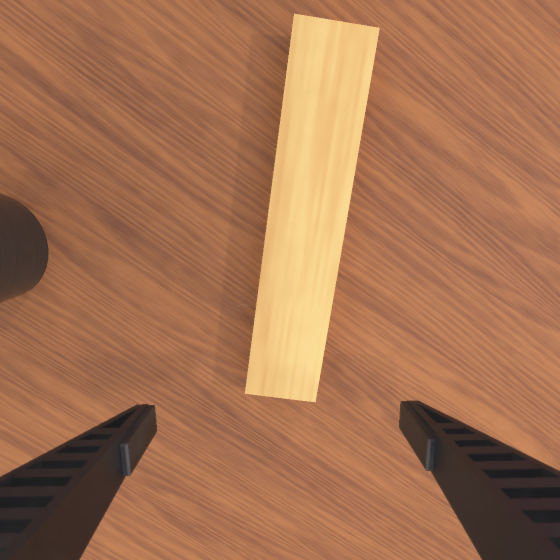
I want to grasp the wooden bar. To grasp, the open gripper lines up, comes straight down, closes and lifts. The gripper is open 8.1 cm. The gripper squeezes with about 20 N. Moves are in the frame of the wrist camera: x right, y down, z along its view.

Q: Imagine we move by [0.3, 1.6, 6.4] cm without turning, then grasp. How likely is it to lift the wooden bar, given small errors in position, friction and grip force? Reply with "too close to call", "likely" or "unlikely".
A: too close to call

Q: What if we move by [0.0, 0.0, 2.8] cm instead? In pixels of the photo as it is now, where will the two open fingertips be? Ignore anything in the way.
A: [184, 386] and [372, 384]

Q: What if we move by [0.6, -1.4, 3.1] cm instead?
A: [200, 352] and [385, 350]
